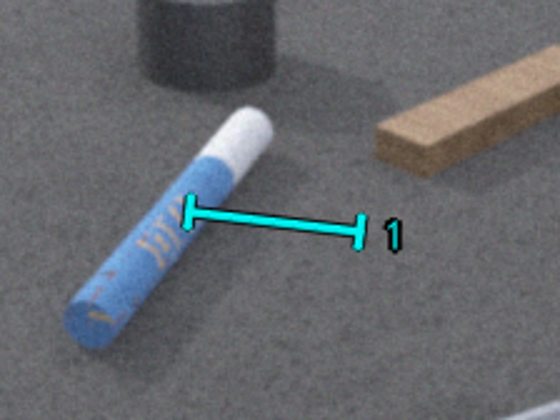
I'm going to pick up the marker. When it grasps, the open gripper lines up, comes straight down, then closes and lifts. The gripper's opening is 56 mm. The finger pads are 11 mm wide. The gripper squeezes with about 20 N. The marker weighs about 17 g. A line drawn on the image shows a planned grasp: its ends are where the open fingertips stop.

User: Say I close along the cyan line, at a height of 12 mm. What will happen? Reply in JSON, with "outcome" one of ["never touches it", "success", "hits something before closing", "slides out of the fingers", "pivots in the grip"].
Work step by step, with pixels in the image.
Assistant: Open fingertips: (189, 211) and (359, 231)
Way in: a finger hits the marker at (180, 192).
Answer: {"outcome": "hits something before closing"}
